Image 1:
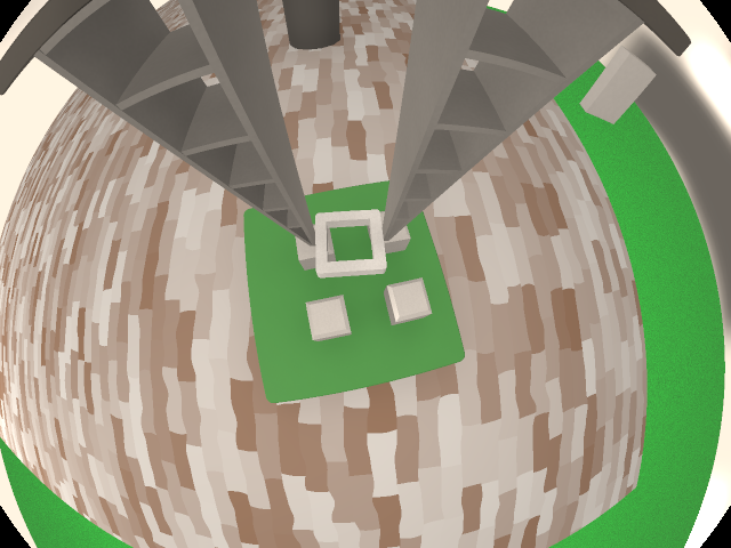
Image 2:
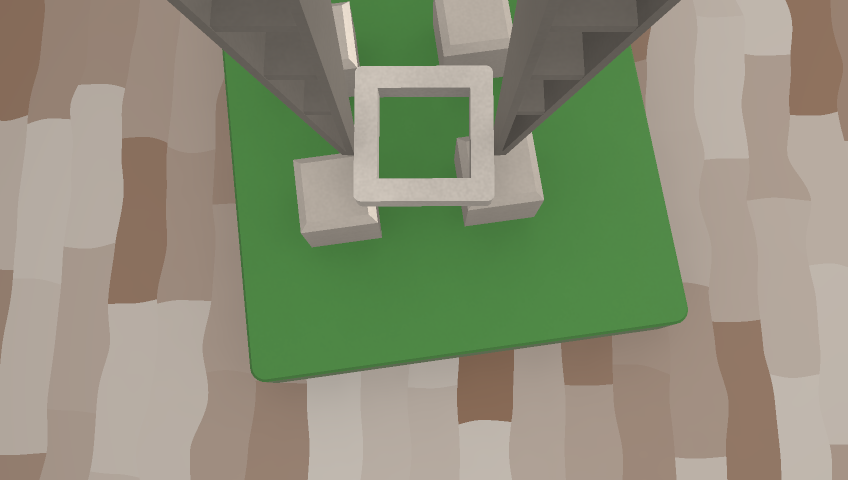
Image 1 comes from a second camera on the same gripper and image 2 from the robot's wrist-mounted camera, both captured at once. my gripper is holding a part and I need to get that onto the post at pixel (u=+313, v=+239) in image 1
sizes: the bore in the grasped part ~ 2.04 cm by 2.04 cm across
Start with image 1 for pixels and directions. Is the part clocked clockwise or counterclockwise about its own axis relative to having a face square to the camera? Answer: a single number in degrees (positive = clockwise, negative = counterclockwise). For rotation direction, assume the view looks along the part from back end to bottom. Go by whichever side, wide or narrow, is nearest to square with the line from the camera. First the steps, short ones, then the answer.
Across its bottom, its midline runs from (317, 247) to (382, 243)
Square to the camera, that would run from (317, 247) to (382, 244)
So it's rolled about 1° counterclockwise
Answer: -1
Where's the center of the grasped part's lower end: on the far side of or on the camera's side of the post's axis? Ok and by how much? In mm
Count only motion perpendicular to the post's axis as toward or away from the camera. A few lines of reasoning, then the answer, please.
Image 1: bottom at (349, 245), post at (313, 239)
Image 2: bottom at (424, 140), post at (500, 166)
Let g be the gap along the axis, d the offset away from image 1's camera, and s the offset to the right in image 1
s ≈ 16.3 mm
In image 1 it looks -8.7 mm out along the axis: 0.43 g + 0.89 d - 0.13 s = -8.7
In image 2 it looks 0.4 mm out along the axis: 0.32 g - 0.84 d - 0.44 s = 0.4
Solving: g = 1.9 mm, d = -8.3 mm
Answer: camera's side, 8.3 mm
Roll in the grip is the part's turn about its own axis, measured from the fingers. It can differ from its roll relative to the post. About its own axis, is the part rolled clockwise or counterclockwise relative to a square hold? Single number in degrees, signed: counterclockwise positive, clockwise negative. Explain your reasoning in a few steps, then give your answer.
Across its bottom, its midline runs from (317, 247) to (382, 243)
Square in the fingers, that would run from (317, 247) to (382, 243)
So it's rolled about 0°
Answer: 0
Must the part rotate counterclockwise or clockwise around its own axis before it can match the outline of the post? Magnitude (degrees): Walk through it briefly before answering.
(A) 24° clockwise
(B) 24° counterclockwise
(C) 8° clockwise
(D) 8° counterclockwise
Across its bottom, its midline runs from (317, 247) to (382, 243)
Matched to the post, that would run from (317, 251) to (381, 239)
So it's rolled about 8° clockwise
Answer: D
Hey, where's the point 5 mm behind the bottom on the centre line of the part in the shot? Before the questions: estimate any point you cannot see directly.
(349, 240)
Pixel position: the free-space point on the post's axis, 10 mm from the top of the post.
(309, 230)
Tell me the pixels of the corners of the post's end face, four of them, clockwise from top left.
(297, 229), (324, 223), (329, 249), (301, 255)
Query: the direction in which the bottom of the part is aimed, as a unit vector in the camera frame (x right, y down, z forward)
[-0.03, 0.35, 0.94]
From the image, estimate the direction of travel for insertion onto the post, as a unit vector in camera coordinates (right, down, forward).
[-0.03, 0.28, 0.96]
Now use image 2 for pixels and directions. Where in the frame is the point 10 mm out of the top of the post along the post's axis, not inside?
(505, 151)
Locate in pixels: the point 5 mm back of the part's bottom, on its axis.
(423, 134)
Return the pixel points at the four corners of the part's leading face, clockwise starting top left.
(357, 76), (490, 75), (492, 206), (356, 206)
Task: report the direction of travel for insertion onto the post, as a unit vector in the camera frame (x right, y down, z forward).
[0.00, 0.21, 0.98]
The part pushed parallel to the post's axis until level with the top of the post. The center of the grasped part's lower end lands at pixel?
(424, 143)
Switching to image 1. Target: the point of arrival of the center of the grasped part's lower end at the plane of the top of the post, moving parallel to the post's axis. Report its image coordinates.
(349, 247)
